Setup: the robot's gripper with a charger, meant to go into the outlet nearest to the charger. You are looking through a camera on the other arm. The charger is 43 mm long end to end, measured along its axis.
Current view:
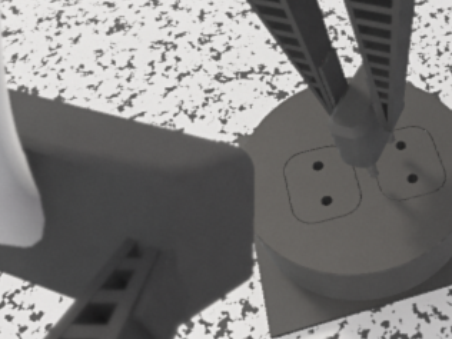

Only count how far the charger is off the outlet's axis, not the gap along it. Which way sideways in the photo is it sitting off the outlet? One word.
left

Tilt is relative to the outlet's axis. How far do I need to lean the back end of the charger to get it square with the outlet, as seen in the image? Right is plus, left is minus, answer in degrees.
6°

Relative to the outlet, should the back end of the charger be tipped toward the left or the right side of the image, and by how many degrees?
Toward the right side, 6 degrees

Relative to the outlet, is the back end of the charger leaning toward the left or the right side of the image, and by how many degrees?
Toward the left side, 6 degrees

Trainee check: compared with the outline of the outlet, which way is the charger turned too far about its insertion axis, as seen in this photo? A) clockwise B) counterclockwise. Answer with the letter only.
A

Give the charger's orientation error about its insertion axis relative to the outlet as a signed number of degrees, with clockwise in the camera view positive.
38°

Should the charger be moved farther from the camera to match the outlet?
Yes

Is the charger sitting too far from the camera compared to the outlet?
No
